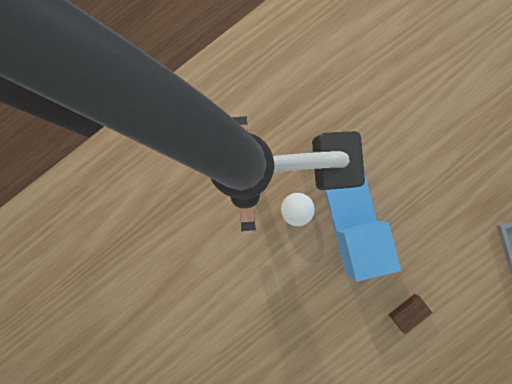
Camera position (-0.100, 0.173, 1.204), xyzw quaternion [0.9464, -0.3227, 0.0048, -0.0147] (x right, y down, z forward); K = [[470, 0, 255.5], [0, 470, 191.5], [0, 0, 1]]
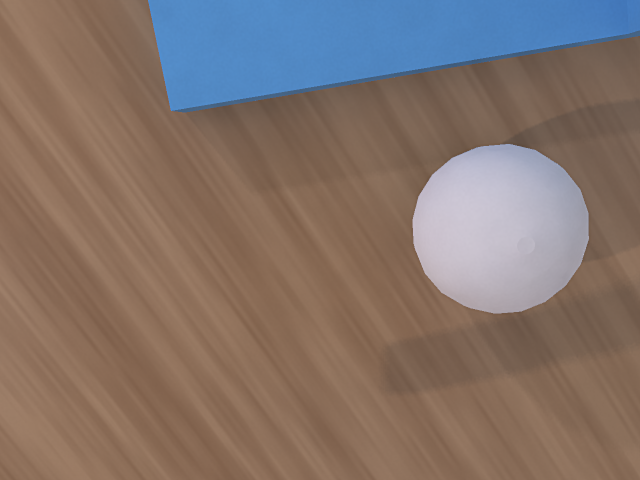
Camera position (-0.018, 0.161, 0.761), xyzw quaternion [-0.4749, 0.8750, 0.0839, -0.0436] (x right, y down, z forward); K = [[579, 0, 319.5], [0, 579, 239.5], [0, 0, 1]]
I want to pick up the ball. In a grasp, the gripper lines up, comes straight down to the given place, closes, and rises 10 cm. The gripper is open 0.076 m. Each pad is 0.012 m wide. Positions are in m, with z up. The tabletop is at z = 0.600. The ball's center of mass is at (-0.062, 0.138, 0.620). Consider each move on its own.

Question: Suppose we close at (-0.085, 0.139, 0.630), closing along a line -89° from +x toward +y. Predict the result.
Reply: A finger catches its edge, and pushes it aside.

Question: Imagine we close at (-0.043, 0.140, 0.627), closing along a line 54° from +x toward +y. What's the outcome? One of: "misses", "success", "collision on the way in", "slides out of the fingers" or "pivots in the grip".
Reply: slides out of the fingers

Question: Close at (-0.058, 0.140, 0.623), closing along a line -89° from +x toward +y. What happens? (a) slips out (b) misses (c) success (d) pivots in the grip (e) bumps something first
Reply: c

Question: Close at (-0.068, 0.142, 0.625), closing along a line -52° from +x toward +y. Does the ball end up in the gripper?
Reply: Yes.

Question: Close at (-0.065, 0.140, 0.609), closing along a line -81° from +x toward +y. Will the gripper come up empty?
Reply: No.
